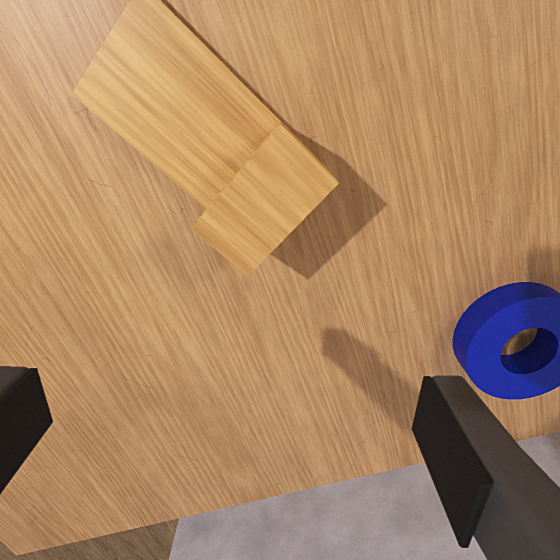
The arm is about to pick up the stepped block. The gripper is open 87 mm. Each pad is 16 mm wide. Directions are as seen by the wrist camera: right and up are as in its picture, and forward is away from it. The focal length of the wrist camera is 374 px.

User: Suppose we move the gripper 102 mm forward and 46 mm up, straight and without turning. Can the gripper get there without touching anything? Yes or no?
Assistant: Yes

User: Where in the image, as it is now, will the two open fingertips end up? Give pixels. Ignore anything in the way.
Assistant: (172, 242) and (344, 246)

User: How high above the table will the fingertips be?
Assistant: 17 mm

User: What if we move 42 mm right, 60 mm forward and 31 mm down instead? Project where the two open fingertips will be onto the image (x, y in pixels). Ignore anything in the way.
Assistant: (246, 426) and (465, 430)

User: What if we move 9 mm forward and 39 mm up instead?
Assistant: (68, 232) and (404, 240)

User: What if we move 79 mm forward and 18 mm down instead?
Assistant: (157, 382) and (352, 386)

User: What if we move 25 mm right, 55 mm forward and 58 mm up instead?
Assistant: (201, 198) and (428, 204)
